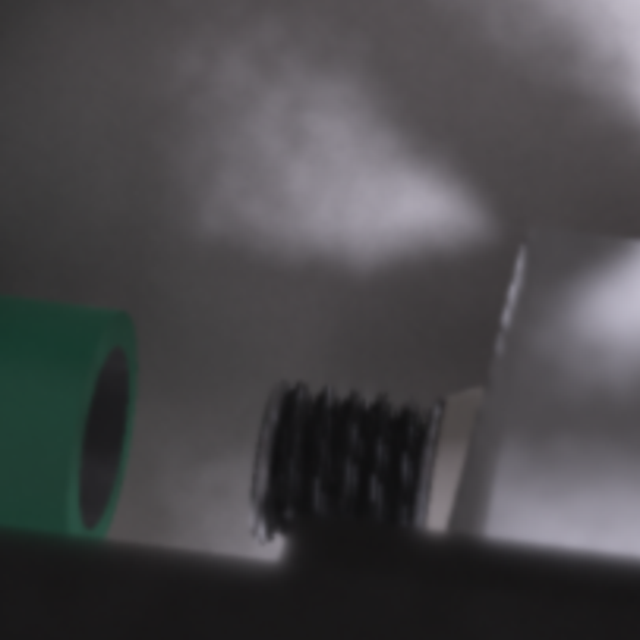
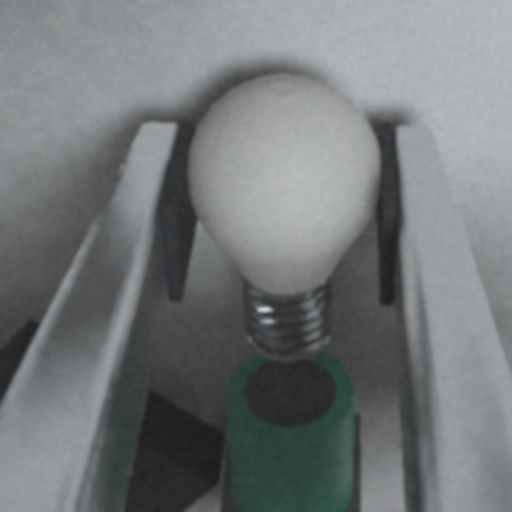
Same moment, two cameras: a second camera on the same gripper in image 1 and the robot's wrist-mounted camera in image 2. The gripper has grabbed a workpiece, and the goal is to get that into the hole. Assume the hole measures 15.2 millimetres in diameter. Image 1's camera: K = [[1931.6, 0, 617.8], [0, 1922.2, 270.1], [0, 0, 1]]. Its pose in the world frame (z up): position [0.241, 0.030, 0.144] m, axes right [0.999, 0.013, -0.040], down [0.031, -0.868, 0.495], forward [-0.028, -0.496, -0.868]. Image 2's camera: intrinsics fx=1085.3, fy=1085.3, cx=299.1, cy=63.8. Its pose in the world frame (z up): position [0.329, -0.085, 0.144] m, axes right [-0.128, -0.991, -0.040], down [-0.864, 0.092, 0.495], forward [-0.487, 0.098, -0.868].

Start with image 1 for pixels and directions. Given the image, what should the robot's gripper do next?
It's lined up and straight, so slide it straight in.
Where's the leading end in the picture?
(266, 460)
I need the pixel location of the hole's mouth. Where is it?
(105, 437)
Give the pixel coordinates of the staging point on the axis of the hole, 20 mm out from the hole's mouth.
(349, 469)
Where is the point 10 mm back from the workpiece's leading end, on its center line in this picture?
(388, 475)
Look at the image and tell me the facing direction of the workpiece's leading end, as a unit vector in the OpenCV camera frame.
[-0.99, -0.13, -0.03]
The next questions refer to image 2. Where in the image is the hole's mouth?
(290, 390)
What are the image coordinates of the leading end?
(288, 331)
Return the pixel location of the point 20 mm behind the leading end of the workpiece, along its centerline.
(286, 231)
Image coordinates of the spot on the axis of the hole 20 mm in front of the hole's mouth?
(288, 298)
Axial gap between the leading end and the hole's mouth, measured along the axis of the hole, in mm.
13.2 mm
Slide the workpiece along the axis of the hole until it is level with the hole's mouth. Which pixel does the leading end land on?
(289, 391)
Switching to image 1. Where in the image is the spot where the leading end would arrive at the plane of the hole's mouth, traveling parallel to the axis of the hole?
(104, 439)
